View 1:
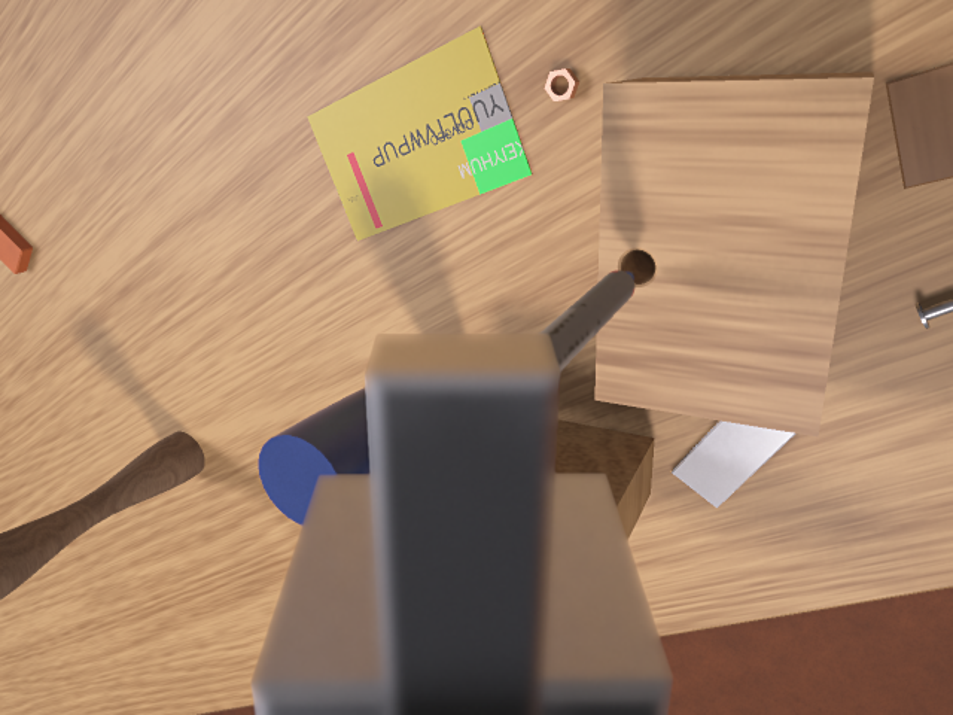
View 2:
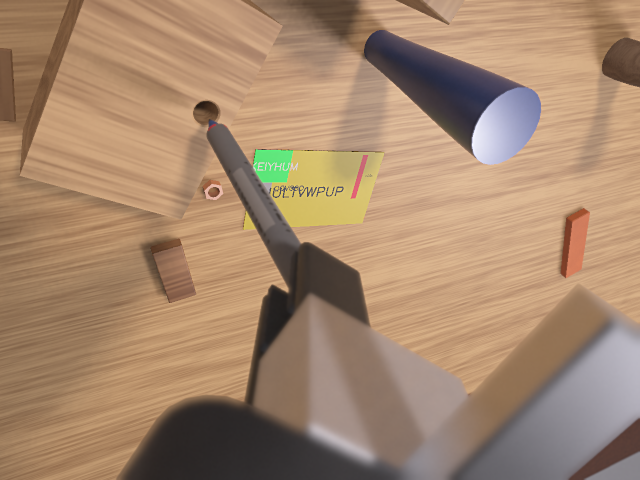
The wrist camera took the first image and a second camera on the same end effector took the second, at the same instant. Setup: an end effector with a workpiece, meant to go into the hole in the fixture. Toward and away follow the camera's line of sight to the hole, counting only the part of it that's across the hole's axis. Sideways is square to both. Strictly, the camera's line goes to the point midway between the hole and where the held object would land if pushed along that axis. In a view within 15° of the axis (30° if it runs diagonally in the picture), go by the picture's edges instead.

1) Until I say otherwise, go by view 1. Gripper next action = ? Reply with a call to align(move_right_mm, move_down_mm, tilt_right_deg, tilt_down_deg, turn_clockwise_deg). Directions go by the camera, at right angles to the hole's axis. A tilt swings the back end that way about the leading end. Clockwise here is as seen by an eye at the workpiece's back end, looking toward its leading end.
align(-0.2, 0.0, 0, 0, 0)
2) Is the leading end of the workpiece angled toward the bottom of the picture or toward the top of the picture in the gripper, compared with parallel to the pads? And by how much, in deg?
0°
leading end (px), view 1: (632,273)
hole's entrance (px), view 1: (637,267)
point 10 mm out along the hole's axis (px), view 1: (628,276)
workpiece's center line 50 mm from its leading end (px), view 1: (574,328)
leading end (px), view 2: (209,120)
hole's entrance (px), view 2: (206,113)
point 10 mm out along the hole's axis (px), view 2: (212,123)
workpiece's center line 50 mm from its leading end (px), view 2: (245,180)
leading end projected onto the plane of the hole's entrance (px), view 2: (205,113)
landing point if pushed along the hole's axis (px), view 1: (637,267)
